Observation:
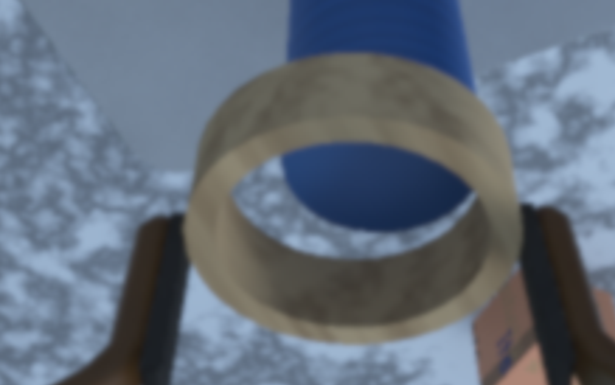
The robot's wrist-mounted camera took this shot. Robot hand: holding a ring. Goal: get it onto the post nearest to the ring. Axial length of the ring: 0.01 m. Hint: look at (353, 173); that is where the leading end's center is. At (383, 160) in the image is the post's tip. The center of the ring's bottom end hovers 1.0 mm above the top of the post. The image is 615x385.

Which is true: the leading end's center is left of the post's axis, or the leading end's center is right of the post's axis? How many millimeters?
3.5 mm left

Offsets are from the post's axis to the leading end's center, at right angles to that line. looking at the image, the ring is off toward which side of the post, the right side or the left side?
the left side

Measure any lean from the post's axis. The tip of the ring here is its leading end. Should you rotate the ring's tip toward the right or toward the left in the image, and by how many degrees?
Toward the left, 2°

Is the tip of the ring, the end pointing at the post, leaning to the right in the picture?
Yes

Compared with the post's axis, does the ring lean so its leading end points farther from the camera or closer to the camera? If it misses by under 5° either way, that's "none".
none

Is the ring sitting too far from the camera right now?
Yes

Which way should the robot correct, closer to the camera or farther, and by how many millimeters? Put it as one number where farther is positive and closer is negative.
-0.8 mm

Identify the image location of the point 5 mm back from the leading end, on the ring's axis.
(352, 207)

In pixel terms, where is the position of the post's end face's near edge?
(380, 79)

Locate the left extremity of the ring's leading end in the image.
(197, 177)

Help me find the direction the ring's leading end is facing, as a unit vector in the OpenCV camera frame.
[0.02, -0.58, 0.82]

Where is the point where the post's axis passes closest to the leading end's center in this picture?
(384, 166)

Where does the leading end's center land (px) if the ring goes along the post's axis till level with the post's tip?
(352, 167)

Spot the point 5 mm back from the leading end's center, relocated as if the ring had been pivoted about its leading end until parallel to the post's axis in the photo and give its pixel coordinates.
(354, 206)
